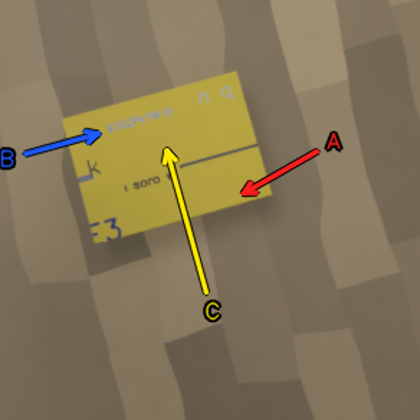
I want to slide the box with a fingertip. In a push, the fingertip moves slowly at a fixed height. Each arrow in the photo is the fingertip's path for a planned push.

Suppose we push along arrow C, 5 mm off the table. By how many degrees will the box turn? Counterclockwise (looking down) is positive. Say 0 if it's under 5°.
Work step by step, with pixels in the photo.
The push goes from (206, 292) to (166, 150).
In the photo, it goes mostly up.
The center of mass is at (168, 159).
The push's line passes through the center of mass.
Pushing up, through the center of mass, slides it with almost no turn.
Answer: 0
